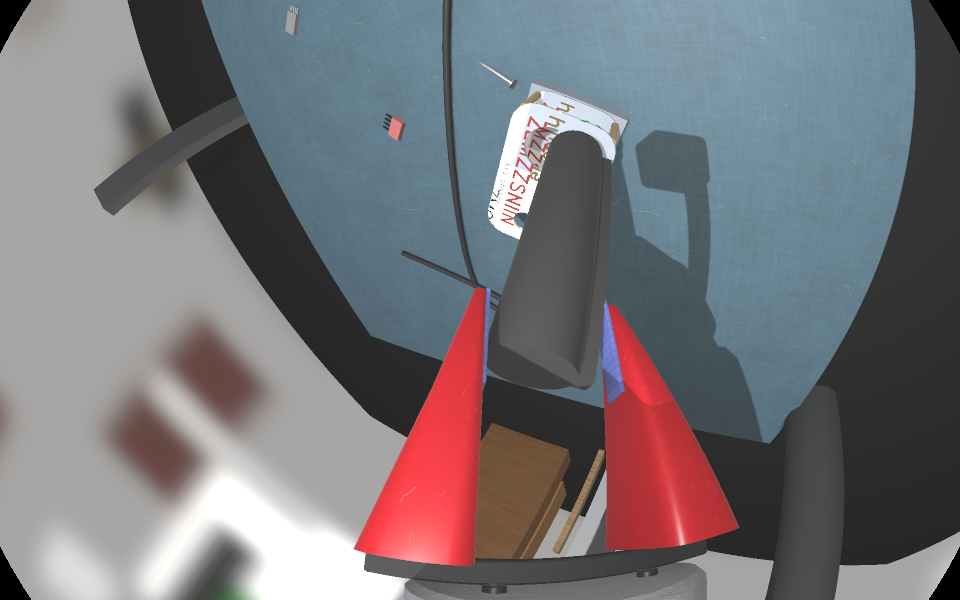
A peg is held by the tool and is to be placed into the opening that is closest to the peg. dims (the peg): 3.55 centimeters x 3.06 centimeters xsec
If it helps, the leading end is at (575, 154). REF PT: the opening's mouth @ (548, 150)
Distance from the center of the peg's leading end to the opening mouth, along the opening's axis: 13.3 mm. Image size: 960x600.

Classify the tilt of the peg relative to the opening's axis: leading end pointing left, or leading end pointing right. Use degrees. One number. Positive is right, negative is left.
-7
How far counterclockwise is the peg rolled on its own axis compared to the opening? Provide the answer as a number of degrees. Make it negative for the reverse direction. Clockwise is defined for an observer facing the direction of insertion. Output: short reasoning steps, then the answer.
Across its leading end, its midline runs from (544, 145) to (605, 164)
Matched to the opening, that would run from (545, 143) to (604, 166)
So it's rolled about 4° counterclockwise
=> 4
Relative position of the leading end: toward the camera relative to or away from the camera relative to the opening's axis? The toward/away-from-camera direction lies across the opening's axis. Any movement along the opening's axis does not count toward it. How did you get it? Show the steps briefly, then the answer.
Leading end at (575, 154), opening at (548, 150)
Gap along the axis ≈ 13.3 mm
Pushed straight in, it lands at (578, 146)
Its miss has a component of 17.9 px toward the camera
Scale that way ≈ 1.46 px/mm
Offset = 17.9 / 1.46 = 12.3 mm
=> toward
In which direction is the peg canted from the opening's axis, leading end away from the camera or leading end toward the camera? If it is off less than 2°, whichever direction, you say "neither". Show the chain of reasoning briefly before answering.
If it were straight, the peg would be seen about 25° from end-on
It's seen about 29° from end-on
Its rear end leans 29 - 25 = 4° away from the camera, so its leading end points toward the camera
=> toward
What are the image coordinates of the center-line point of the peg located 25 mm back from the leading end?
(571, 178)
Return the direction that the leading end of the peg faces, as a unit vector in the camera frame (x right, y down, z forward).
[0.29, -0.79, 0.54]
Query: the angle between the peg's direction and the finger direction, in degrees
15
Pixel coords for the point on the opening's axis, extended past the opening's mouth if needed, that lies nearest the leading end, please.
(543, 158)
